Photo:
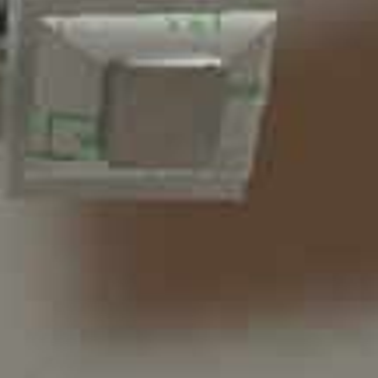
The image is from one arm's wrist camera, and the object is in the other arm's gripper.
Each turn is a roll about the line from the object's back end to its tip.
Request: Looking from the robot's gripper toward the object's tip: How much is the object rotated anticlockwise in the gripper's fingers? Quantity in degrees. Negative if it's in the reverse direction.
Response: 7
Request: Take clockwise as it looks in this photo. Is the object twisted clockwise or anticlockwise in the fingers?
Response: clockwise
